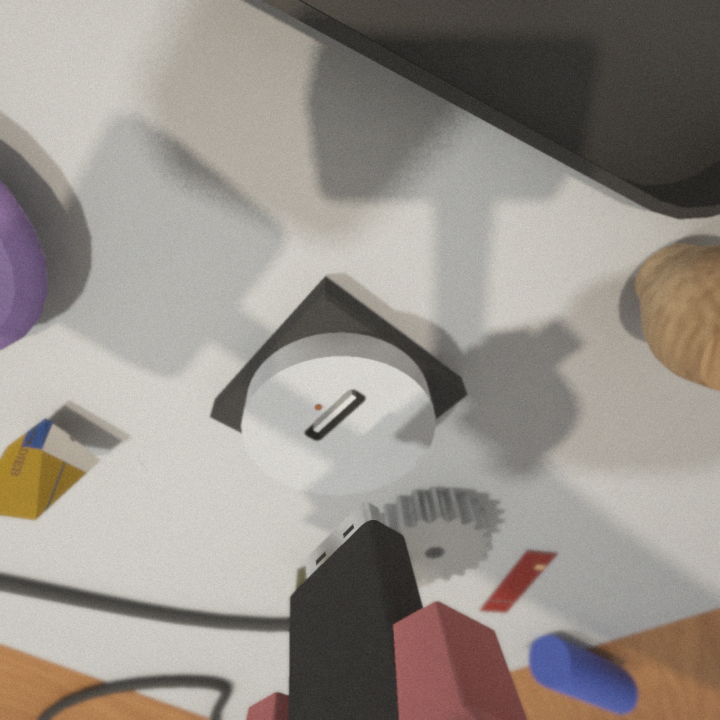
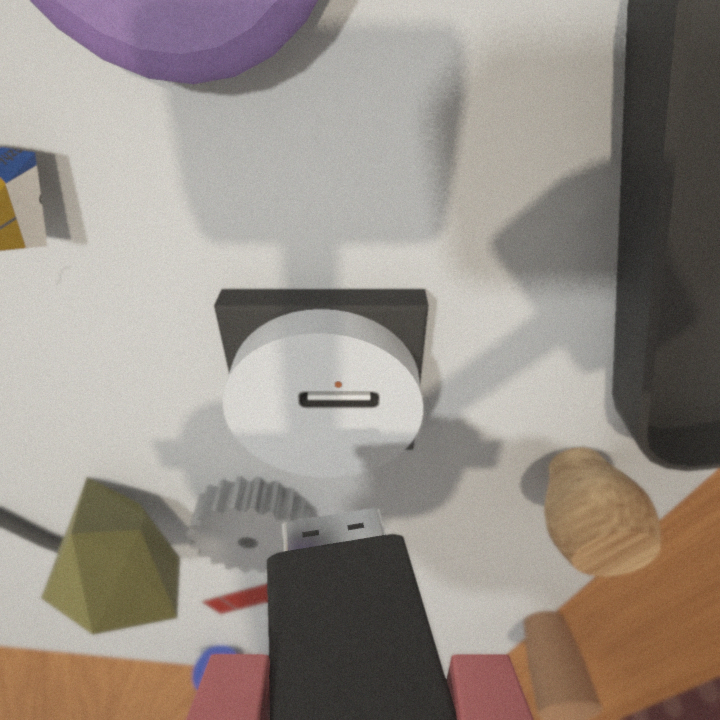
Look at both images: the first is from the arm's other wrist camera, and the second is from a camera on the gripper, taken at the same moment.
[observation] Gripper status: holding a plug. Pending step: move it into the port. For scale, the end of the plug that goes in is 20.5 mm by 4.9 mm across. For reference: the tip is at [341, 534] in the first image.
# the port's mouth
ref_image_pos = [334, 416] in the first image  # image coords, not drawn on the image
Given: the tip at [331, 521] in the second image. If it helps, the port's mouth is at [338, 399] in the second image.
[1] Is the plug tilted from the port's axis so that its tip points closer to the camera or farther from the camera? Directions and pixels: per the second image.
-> Farther
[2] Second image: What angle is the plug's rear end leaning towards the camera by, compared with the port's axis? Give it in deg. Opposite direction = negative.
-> 4.7
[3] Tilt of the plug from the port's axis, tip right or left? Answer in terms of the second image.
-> Left
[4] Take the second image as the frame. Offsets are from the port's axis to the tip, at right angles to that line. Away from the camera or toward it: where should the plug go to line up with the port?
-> Toward it
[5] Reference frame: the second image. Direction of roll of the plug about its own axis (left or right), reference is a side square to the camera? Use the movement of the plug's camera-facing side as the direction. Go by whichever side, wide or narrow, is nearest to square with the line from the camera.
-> Right
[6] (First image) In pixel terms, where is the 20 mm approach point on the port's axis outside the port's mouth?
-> [335, 474]
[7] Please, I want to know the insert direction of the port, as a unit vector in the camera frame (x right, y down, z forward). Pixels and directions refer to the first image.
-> [-0.06, -0.60, 0.80]
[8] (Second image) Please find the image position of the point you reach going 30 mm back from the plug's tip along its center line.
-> [356, 679]
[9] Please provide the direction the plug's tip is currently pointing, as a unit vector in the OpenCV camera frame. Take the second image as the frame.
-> [-0.18, -0.55, 0.81]
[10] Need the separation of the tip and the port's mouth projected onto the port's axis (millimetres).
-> 35 mm
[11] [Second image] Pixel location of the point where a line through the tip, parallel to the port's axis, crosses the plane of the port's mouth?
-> [337, 404]
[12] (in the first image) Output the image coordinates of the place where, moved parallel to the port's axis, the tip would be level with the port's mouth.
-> [338, 420]
